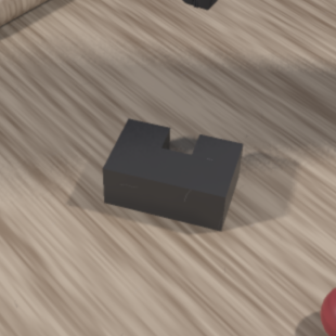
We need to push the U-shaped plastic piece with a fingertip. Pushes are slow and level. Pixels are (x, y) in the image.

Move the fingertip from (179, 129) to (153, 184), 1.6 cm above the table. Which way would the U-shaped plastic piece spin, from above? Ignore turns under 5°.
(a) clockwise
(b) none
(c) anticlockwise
c
